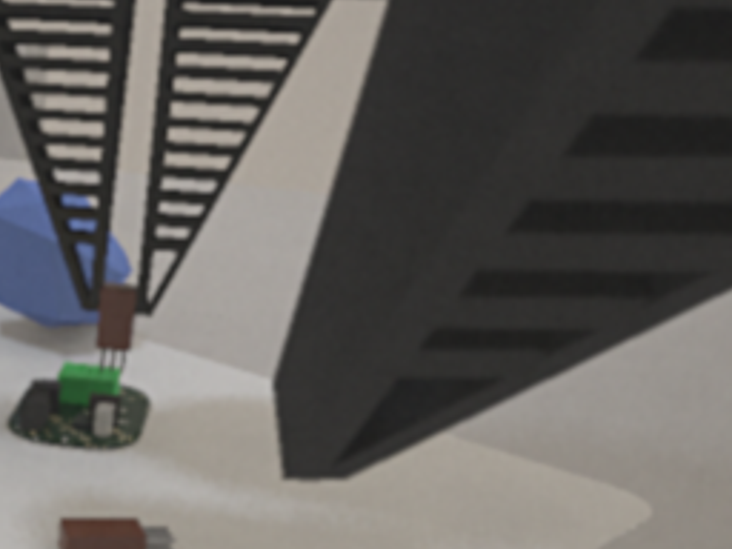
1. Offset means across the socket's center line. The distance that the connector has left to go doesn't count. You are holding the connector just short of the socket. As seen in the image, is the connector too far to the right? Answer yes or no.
Yes

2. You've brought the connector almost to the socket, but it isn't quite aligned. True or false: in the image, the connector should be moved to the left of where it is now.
True
